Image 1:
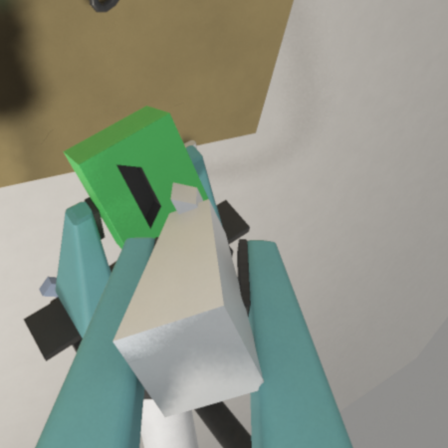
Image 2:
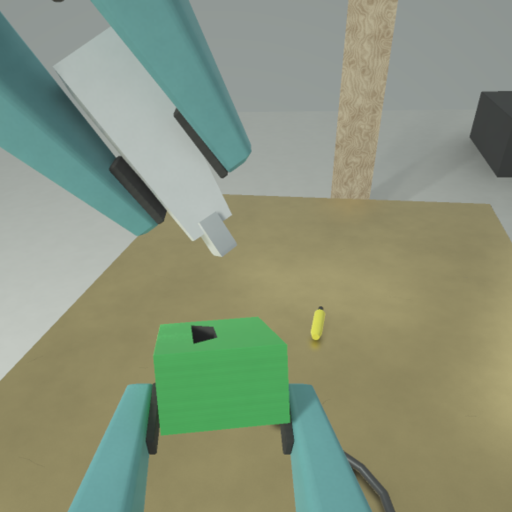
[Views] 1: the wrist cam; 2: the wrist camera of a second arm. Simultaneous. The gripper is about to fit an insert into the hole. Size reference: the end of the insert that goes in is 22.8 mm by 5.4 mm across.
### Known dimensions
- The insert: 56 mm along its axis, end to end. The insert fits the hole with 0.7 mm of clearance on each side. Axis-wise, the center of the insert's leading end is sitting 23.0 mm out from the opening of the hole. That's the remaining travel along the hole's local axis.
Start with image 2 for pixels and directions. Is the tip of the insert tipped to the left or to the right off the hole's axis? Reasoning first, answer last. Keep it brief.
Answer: Tip at (225, 250)
50 mm back along its center line: (115, 81)
If it were straight, that would be at (213, 48)
The difference has a component of 100.1 px to the left
At about 4.01 px/mm, that's 100.1 / 4.01 = 25.0 mm
Its back end leans asin(25.0 / 50) = 30° that way, so its tip points to the right
So: Right
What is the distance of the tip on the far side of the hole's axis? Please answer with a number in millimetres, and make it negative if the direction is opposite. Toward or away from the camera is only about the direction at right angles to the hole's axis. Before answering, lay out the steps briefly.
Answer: Image 2: tip at (225, 250), hole at (203, 332)
Image 1: tip at (198, 210), hole at (142, 192)
Let g be the gap along the axis, d the offset away from image 2's camera, and s the offset to the right in image 2
s ≈ 7.7 mm
In image 2 it looks 21.7 mm out along the axis: 0.98 g + 0.21 d - 0.01 s = 21.7
In image 1 it looks 15.7 mm out along the axis: 0.44 g - 0.8 d + 0.41 s = 15.7
Solving: g = 22.9 mm, d = -3.1 mm
So: -3.1
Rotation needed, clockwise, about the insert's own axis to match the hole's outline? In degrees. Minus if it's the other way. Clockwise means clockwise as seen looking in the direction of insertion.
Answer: +1
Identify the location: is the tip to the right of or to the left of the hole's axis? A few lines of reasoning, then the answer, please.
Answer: Tip at (225, 250), hole at (203, 332)
Gap along the axis ≈ 23.0 mm
Pushed straight in, it lands at (230, 333)
Its miss has a component of 26.9 px to the right
Scale that way ≈ 3.51 px/mm
Offset = 26.9 / 3.51 = 7.7 mm
So: Right
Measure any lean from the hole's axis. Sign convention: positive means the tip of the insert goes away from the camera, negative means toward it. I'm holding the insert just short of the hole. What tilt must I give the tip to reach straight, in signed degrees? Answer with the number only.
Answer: -2
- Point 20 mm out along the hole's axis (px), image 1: (167, 210)
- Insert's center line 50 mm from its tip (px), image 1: (193, 341)
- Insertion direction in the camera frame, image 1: [-0.47, -0.23, 0.85]
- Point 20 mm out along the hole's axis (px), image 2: (198, 262)
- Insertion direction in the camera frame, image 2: [0.07, 0.98, 0.19]
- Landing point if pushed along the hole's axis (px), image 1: (166, 189)
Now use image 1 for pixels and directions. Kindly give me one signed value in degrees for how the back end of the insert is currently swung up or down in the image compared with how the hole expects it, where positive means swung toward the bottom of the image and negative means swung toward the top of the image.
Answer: +12°
